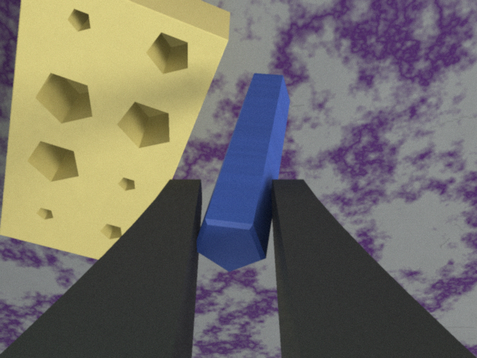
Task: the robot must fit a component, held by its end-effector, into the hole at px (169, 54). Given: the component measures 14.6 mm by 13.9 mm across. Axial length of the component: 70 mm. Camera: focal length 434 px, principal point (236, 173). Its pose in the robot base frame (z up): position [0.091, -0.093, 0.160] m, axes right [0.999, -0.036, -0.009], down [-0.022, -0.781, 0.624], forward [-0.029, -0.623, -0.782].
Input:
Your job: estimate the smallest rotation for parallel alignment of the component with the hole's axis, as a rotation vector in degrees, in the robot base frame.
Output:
[3, 9, 0]

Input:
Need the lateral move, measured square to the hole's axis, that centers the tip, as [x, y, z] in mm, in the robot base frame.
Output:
[-33.3, 6.2, 0.0]

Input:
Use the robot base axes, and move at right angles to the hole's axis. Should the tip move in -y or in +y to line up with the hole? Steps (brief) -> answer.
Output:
Move right ≈ -33.8 mm, along [0.99, -0.16, 0.00]
Move away from the camera ≈ -0.9 mm, along [-0.16, -0.99, 0.00]
y: -33.8 × -0.16 + -0.9 × -0.99 = 6.3 mm
Answer: +y

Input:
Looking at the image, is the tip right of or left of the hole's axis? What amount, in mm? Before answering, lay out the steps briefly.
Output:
Tip at (267, 91), hole at (169, 54)
Gap along the axis ≈ 17.2 mm
Pushed straight in, it lands at (265, 68)
Its miss has a component of 97.3 px right
Scale that way ≈ 2.88 px/mm
Offset = 97.3 / 2.88 = 33.8 mm
Answer: Right, 33.8 mm

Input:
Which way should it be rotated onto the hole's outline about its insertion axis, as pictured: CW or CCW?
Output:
CW

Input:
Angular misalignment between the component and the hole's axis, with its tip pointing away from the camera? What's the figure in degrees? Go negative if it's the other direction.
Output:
1

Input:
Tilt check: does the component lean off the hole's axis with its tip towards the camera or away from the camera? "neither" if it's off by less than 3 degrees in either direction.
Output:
neither

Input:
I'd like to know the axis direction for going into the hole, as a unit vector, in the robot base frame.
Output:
[0.00, 0.00, -1.00]

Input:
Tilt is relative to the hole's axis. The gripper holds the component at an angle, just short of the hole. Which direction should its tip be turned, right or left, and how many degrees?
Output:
Left, 9 degrees

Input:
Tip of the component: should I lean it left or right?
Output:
Left.

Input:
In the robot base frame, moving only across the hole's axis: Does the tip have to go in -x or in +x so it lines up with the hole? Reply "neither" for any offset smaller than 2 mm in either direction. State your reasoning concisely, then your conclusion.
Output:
Move right ≈ -33.8 mm, along [0.99, -0.16, 0.00]
Move away from the camera ≈ -0.9 mm, along [-0.16, -0.99, 0.00]
x: -33.8 × 0.99 + -0.9 × -0.16 = -33.3 mm
Answer: -x
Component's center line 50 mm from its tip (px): (244, 185)
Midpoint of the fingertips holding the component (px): (236, 188)
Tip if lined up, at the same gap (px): (162, 76)
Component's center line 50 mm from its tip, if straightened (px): (278, 194)
